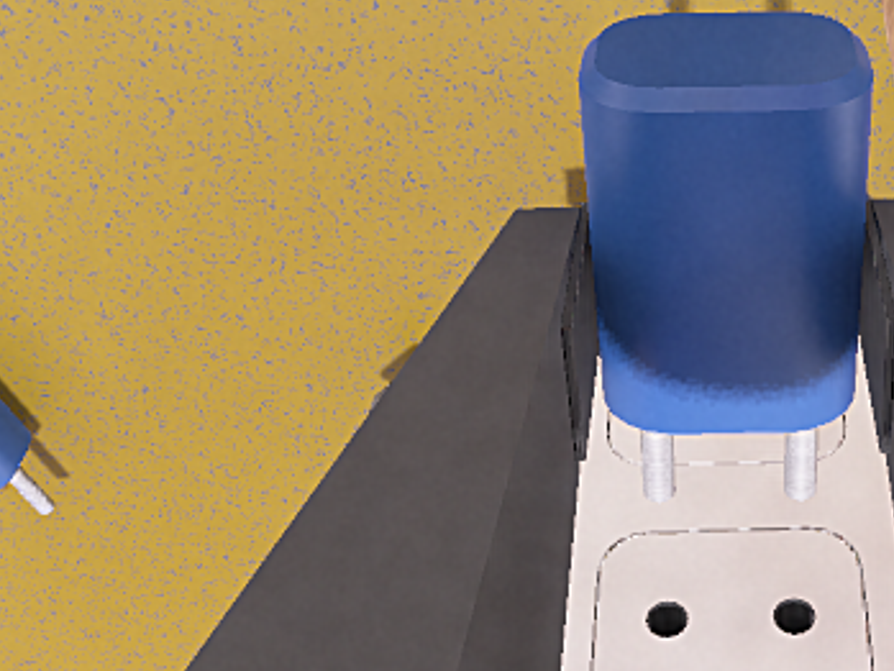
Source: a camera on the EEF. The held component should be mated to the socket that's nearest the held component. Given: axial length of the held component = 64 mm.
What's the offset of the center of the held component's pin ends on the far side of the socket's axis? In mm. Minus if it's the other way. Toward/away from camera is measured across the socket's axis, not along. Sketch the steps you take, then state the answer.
Leading end at (729, 493), socket at (730, 617)
Gap along the axis ≈ 27.8 mm
Pushed straight in, it lands at (733, 610)
Its miss has a component of 7.2 px farther from the camera
Scale that way ≈ 5.76 px/mm
Offset = 7.2 / 5.76 = 1.2 mm
Answer: 1.2
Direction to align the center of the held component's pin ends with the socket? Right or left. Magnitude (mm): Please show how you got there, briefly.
Leading end at (729, 493), socket at (730, 617)
Gap along the axis ≈ 27.8 mm
Pushed straight in, it lands at (733, 610)
Its miss has a component of 2.9 px right
Scale that way ≈ 6.68 px/mm
Offset = 2.9 / 6.68 = 0.4 mm
Answer: left, 0.4 mm
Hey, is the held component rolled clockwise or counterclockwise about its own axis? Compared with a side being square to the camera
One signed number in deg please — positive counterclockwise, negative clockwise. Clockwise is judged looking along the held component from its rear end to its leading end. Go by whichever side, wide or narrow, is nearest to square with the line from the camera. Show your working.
Across its leading end, its midline runs from (644, 494) to (815, 491)
Square to the camera, that would run from (644, 493) to (815, 492)
So it's rolled about 1° counterclockwise
Answer: 1
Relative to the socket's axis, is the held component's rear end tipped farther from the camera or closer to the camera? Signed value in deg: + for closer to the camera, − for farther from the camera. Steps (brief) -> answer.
If it were straight, the held component would be seen about 39° from end-on
It's seen about 47° from end-on
Its rear end leans 47 - 39 = 8° farther from the camera, so its leading end points closer to the camera
Answer: -8
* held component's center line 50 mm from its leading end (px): (726, 166)
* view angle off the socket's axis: 33 degrees
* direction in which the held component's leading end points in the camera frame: [0.02, 0.84, 0.55]
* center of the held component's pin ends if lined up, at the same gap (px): (726, 500)
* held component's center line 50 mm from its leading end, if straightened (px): (720, 203)
